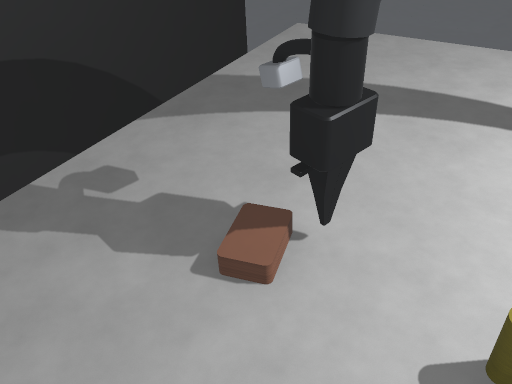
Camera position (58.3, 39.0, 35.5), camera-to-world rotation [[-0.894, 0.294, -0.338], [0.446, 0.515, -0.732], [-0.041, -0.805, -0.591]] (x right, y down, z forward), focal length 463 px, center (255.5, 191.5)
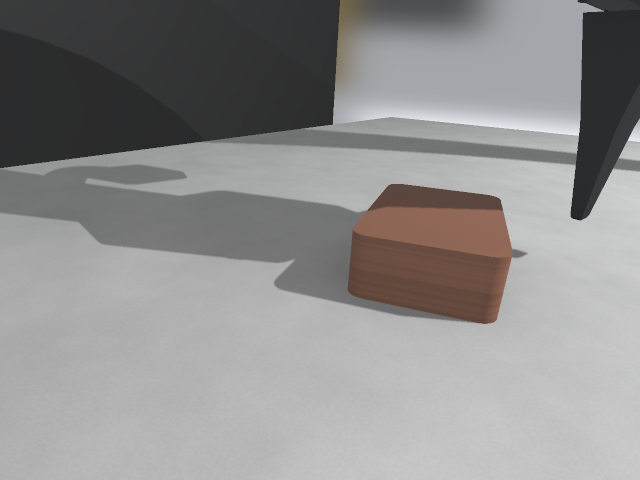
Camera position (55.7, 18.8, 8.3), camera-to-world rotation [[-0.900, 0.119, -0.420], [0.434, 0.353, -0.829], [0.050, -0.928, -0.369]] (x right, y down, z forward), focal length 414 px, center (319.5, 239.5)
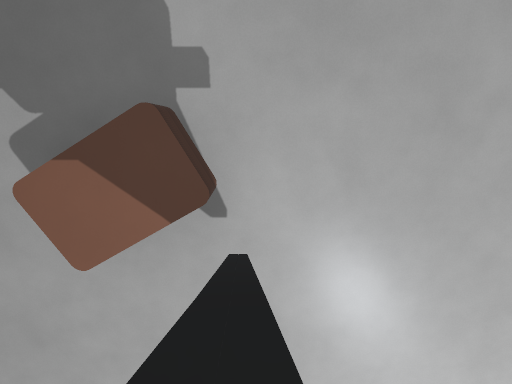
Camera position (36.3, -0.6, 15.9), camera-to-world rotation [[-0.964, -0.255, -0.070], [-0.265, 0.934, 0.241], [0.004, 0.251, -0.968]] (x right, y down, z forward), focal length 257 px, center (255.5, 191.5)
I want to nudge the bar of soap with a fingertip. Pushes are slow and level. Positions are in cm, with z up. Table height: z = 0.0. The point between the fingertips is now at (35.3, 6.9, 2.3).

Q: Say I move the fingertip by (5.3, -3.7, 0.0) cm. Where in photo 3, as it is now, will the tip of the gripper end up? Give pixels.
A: (158, 172)

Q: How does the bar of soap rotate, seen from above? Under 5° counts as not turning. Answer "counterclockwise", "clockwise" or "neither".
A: counterclockwise

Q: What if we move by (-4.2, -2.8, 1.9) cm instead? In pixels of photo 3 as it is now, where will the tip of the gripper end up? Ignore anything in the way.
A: (331, 246)

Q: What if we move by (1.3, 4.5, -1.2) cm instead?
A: (204, 302)
